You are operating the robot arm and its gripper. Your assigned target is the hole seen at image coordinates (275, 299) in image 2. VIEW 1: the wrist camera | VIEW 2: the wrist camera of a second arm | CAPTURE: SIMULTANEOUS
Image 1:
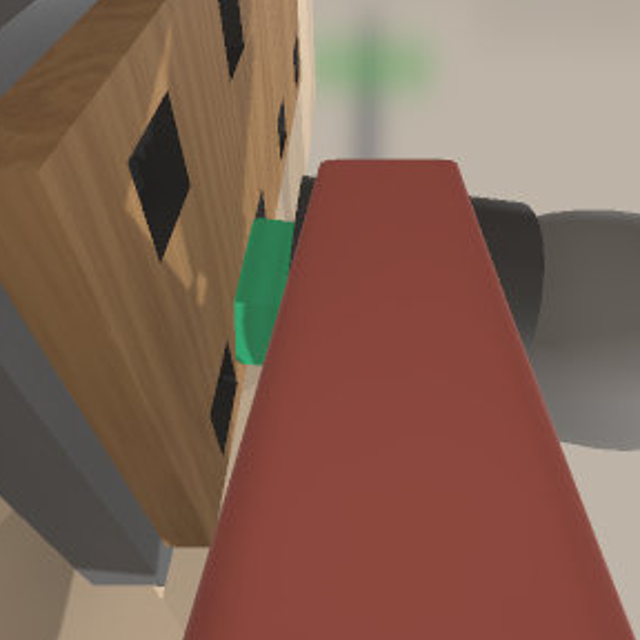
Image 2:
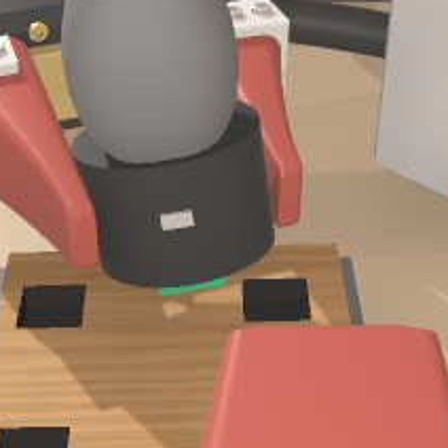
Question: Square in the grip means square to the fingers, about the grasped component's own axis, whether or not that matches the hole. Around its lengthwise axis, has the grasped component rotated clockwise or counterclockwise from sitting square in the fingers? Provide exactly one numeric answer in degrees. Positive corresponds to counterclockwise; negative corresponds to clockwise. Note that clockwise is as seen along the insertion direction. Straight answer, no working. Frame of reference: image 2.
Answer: -16

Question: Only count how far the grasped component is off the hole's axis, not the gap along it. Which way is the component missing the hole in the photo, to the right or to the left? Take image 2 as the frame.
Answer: It's missing it to the left.

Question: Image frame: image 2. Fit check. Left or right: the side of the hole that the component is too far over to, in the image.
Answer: Left

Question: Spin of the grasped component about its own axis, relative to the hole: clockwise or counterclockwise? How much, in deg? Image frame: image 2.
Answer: Counterclockwise, 3 degrees

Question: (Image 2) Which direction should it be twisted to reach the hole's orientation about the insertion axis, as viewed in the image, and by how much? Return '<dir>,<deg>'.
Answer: clockwise,3

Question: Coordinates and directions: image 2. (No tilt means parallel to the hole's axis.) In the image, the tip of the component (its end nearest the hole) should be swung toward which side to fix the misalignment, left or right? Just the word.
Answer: left

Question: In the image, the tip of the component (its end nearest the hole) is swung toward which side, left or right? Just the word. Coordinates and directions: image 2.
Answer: right

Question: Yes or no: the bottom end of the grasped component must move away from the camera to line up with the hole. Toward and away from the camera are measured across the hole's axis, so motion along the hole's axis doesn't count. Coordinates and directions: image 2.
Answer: No

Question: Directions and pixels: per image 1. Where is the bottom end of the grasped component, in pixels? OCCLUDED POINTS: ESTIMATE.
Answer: [244, 290]

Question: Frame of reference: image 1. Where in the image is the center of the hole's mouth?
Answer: [164, 176]

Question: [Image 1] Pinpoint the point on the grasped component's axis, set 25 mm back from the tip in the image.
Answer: [413, 307]

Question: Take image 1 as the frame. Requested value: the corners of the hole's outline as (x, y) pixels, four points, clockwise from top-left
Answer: [167, 89], [190, 186], [160, 264], [127, 162]

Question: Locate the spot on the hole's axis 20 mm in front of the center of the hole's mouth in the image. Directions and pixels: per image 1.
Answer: [326, 179]

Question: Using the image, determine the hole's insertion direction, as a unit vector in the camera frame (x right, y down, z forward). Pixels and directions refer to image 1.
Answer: [-1.00, -0.02, -0.02]

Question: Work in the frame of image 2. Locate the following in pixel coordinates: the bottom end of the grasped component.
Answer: [191, 270]

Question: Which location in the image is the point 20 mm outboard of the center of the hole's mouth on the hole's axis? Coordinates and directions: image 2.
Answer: [277, 229]

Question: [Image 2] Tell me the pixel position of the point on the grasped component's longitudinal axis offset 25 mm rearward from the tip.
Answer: [173, 178]

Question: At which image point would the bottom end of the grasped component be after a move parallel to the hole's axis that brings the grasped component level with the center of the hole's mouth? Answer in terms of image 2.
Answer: [193, 297]

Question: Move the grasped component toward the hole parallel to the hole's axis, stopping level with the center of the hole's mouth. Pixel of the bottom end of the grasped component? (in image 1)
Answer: [189, 289]
